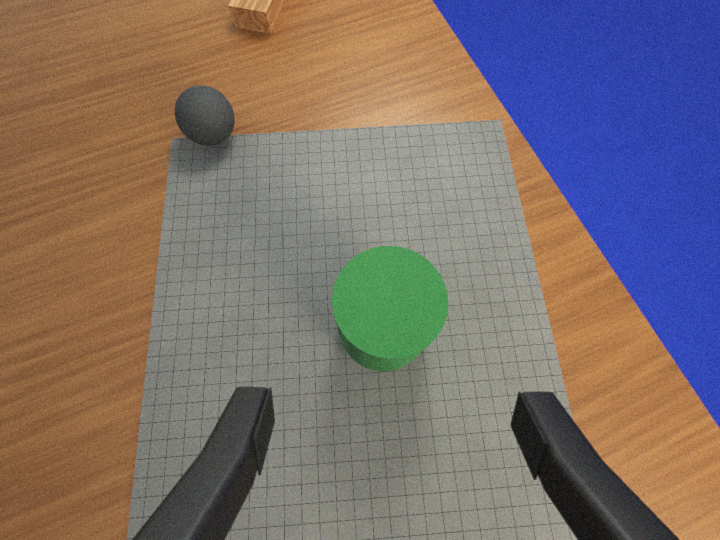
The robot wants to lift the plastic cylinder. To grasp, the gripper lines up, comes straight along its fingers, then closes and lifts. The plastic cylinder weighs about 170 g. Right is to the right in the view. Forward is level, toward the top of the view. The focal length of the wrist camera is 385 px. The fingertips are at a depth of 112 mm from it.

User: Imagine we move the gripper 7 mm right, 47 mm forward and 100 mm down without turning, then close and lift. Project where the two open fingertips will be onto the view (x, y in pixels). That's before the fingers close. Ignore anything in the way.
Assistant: (327, 319) and (449, 321)

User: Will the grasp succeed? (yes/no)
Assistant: yes

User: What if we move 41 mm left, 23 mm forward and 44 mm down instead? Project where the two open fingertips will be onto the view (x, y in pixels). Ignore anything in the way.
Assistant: (201, 347) and (368, 350)

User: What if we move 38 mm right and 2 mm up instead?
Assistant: (403, 404) and (648, 408)

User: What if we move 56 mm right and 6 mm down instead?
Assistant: (459, 404) and (688, 408)

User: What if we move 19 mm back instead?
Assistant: (268, 478) and (523, 483)
